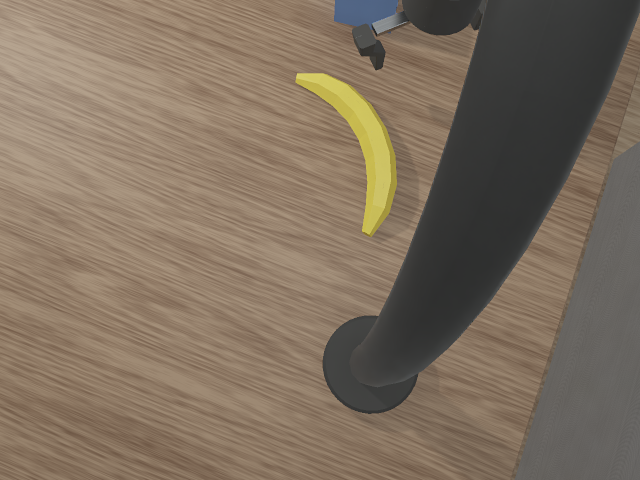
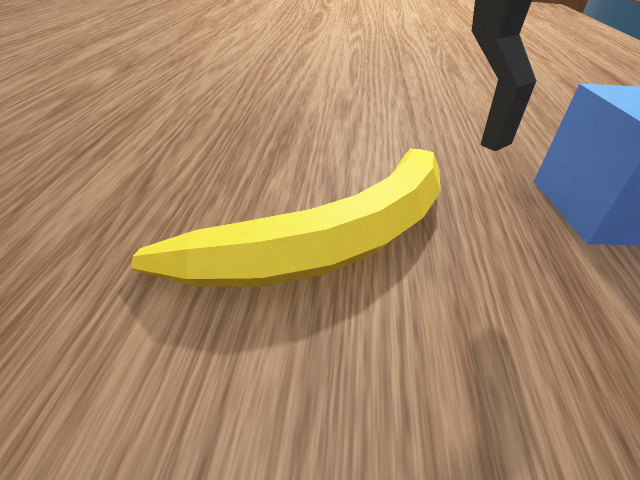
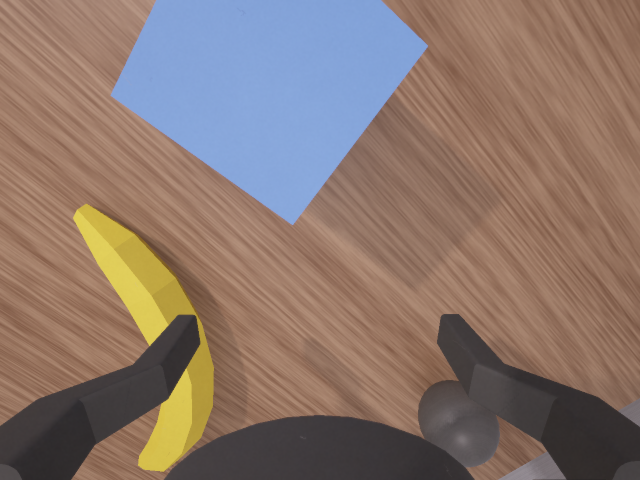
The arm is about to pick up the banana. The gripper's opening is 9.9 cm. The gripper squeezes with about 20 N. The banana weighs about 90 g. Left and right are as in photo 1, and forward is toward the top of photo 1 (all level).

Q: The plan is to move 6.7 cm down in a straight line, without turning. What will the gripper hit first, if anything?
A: The table
